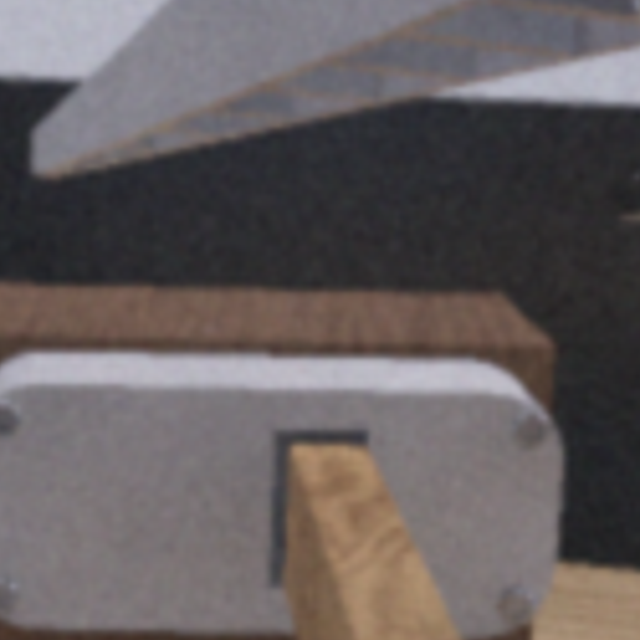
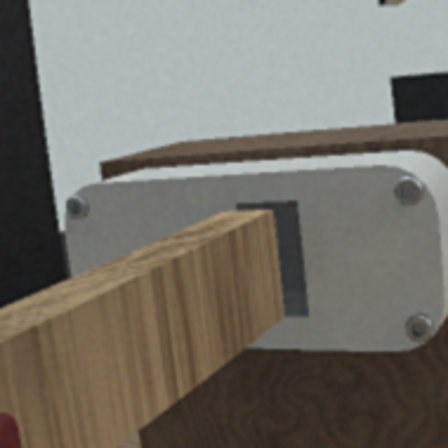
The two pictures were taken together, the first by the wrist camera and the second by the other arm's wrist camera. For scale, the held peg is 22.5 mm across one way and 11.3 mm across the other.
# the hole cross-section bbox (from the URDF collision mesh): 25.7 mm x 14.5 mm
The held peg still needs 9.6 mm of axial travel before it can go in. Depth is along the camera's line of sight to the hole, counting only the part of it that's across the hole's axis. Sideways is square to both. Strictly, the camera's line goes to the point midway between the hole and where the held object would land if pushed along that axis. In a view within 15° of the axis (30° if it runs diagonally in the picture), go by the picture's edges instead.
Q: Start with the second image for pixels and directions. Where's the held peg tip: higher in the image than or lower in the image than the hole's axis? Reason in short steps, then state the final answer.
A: Tip at [253, 264], hole at [272, 260]
Gap along the axis ≈ 9.6 mm
Pushed straight in, it lands at [271, 253]
Its miss has a component of 6.2 px toward the top of the picture
Scale that way ≈ 4.63 px/mm
Offset = 6.2 / 4.63 = 1.3 mm
So: Higher
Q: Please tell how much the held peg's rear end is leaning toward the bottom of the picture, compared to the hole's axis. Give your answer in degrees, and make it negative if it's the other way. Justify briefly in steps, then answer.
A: Tip at [253, 264]
50 mm back along its center line: [124, 341]
If it were straight, that would be at [124, 341]
The difference has a component of 0.6 px toward the bottom of the picture
At about 6.36 px/mm, that's 0.6 / 6.36 = 0.1 mm
Its rear end leans asin(0.1 / 50) = 0° that way
So: 0
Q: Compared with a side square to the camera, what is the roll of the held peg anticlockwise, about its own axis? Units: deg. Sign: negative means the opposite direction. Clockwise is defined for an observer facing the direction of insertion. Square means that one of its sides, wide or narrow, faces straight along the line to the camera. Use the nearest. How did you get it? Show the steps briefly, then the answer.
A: Across its tip, its midline runs from [247, 210] to [259, 316]
Square to the camera, that would run from [225, 217] to [282, 311]
So it's rolled about 27° clockwise
So: -27
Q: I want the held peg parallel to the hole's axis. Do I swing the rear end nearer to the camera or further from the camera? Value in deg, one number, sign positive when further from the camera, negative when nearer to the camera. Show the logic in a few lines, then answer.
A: Tip at [253, 264]
50 mm back along its center line: [124, 341]
If it were straight, that would be at [124, 341]
The difference has a component of 0.3 px further from the camera
At about 4.99 px/mm, that's 0.3 / 4.99 = 0.1 mm
Its rear end leans asin(0.1 / 50) = 0° that way
So: 0
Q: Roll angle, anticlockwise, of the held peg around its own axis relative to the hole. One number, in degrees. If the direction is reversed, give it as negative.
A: 0
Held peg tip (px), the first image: [325, 519]
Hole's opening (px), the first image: [318, 510]
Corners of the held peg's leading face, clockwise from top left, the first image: [290, 445], [367, 447], [359, 591], [284, 589]
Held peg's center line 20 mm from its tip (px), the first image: [340, 560]
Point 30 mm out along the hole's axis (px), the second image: [210, 299]
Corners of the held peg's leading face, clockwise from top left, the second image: [222, 211], [273, 209], [284, 316], [235, 316]
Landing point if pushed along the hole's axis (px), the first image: [318, 500]
